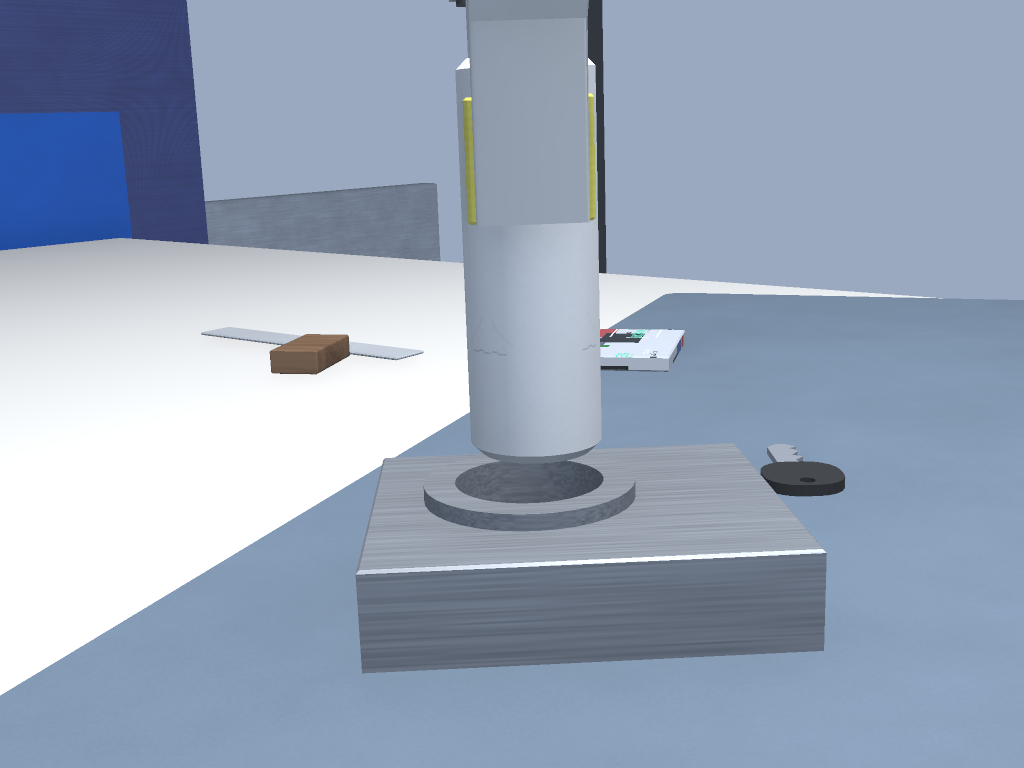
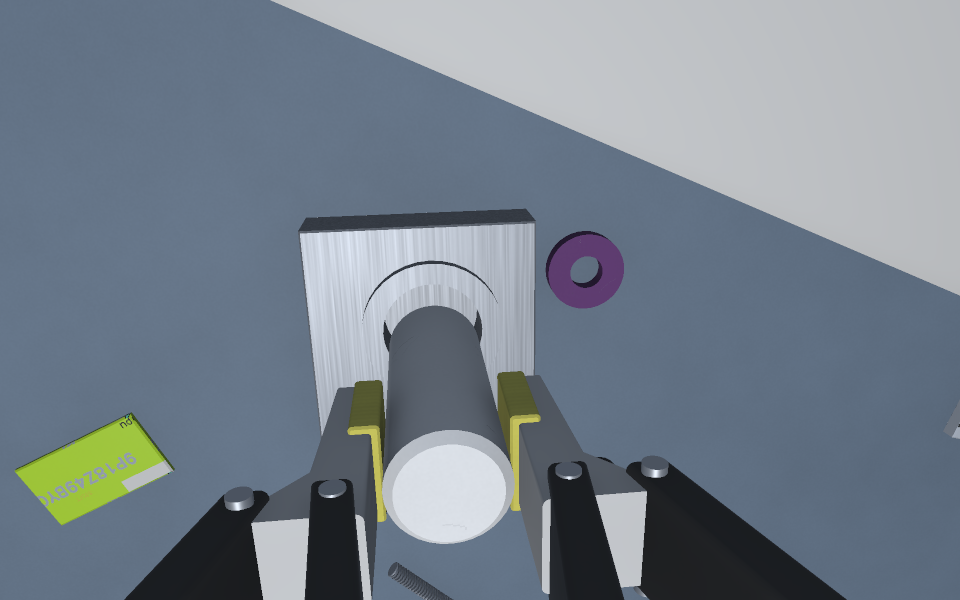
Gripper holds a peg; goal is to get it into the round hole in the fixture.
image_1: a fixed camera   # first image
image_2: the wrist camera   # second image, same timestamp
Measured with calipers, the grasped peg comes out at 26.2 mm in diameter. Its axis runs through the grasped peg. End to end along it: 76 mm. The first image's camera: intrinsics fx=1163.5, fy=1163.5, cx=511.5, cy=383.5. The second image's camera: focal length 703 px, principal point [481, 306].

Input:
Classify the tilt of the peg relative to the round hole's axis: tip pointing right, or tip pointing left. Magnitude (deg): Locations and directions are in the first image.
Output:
0°

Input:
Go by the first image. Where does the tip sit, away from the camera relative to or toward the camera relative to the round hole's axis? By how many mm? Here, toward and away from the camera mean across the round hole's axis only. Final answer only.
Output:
Away, 0.1 mm

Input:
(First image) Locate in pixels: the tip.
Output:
[536, 447]

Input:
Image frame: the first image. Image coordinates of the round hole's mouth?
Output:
[529, 479]

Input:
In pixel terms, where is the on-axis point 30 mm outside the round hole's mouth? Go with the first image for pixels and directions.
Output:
[524, 333]

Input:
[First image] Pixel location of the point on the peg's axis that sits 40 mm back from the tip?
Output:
[530, 248]

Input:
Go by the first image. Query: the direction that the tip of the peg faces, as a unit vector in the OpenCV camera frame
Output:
[0.03, 0.97, 0.22]

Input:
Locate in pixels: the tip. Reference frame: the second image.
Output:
[434, 345]

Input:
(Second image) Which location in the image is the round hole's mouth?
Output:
[433, 331]

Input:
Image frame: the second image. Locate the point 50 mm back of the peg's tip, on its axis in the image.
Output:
[442, 429]

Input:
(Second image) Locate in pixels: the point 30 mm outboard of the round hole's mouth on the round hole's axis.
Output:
[437, 373]

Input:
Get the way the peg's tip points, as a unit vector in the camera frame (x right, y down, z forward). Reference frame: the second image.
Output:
[-0.10, -0.33, 0.94]

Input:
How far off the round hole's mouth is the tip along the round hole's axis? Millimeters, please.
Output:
6.6 mm

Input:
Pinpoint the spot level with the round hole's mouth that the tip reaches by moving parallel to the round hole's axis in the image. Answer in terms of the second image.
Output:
[433, 336]

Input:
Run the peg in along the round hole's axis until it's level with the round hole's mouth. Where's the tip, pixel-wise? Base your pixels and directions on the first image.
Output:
[537, 479]
